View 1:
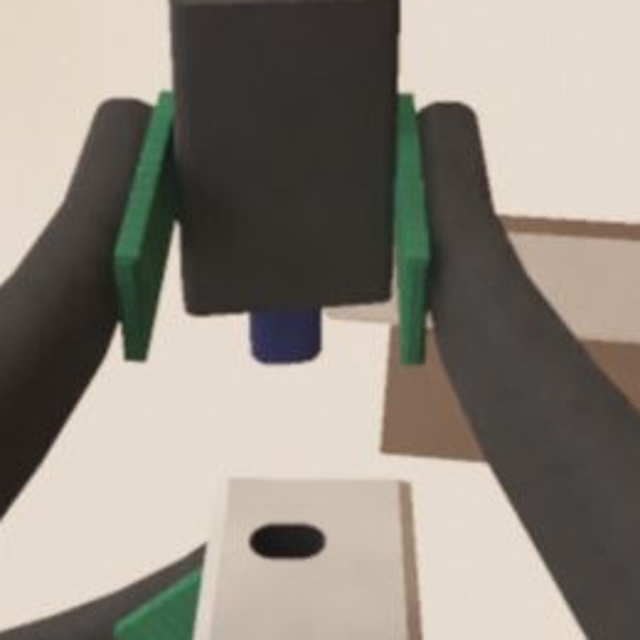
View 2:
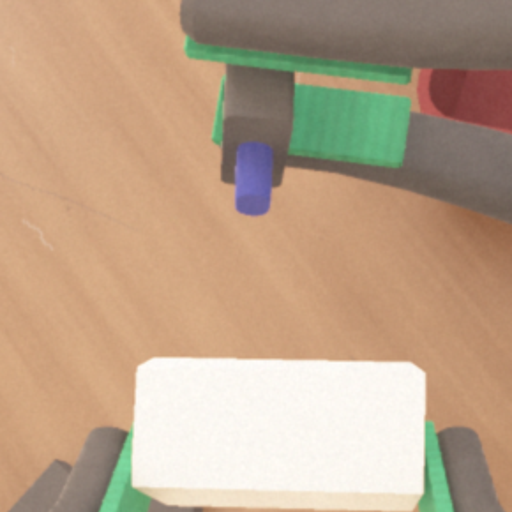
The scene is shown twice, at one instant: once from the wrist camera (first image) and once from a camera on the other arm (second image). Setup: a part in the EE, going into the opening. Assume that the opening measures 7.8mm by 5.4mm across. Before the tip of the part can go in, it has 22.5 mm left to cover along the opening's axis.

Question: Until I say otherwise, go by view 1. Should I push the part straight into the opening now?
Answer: Not yet. Turn the part 10° clockwise, as seen from its back end. Then guide it straight in.

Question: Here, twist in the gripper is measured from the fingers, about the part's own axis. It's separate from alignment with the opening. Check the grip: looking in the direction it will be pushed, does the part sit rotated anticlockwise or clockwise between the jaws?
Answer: It sits rotated anticlockwise between the jaws.

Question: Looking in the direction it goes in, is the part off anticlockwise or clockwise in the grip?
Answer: anticlockwise
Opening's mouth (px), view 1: (287, 541)
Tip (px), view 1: (286, 352)
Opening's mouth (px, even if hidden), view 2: (245, 373)
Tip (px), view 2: (252, 205)
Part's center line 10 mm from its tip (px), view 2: (255, 133)
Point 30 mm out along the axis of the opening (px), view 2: (254, 151)
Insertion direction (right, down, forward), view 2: [-0.03, 0.99, -0.12]
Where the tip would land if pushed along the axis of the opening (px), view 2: (245, 373)
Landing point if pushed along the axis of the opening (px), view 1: (287, 541)

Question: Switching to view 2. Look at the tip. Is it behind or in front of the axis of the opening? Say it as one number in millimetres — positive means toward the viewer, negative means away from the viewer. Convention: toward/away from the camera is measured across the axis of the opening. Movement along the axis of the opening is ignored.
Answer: 0.0

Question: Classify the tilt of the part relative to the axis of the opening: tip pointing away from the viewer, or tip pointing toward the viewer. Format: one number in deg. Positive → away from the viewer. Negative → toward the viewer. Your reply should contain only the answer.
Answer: 0
